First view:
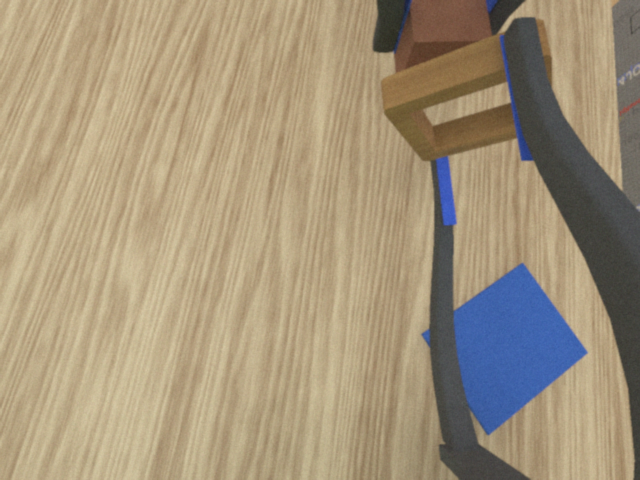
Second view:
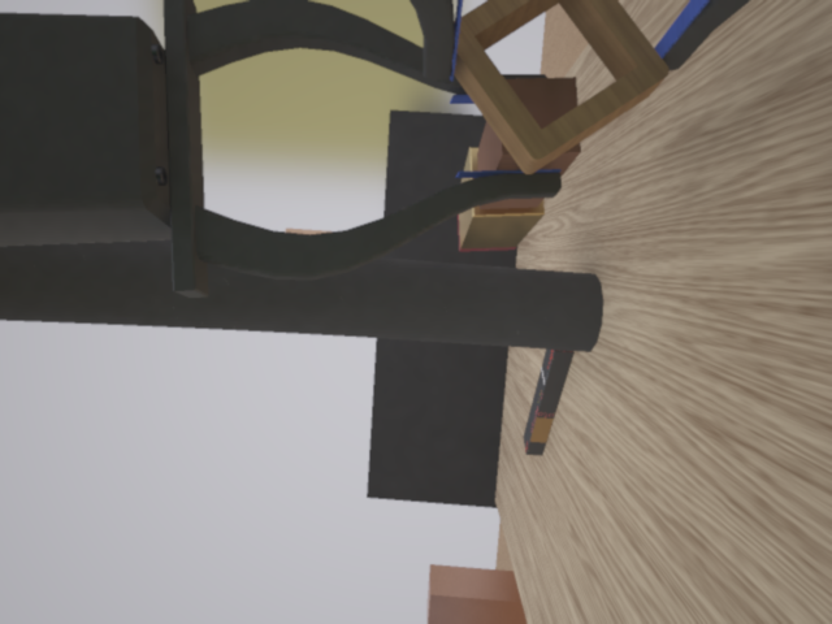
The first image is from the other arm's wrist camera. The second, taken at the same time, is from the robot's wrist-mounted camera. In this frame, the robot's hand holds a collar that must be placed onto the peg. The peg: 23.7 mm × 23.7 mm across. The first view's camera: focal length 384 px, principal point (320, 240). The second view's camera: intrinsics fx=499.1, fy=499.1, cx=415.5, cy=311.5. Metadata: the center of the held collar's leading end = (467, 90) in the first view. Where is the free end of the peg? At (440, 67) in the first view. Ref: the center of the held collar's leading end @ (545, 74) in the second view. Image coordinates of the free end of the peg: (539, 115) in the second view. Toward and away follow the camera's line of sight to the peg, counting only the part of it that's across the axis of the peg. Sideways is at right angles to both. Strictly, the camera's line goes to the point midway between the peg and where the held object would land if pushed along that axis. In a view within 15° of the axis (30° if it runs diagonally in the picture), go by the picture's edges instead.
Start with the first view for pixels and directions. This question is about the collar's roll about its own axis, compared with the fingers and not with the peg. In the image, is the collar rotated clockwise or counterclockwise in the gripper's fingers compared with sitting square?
counterclockwise
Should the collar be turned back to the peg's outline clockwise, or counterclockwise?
clockwise
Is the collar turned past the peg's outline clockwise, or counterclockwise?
counterclockwise
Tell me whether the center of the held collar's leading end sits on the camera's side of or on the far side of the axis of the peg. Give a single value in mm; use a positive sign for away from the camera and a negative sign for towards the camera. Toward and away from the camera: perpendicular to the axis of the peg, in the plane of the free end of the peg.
+3
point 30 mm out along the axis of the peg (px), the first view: (451, 151)
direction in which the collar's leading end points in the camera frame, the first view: [-0.04, -0.97, 0.23]
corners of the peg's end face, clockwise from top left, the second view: (498, 79), (576, 76), (581, 151), (502, 154)
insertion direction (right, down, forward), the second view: [0.01, 0.09, 1.00]
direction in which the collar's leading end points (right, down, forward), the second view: [0.01, 0.09, 1.00]
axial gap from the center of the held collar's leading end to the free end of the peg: 9 mm
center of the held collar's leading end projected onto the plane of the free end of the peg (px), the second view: (538, 90)
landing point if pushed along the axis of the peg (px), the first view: (464, 67)
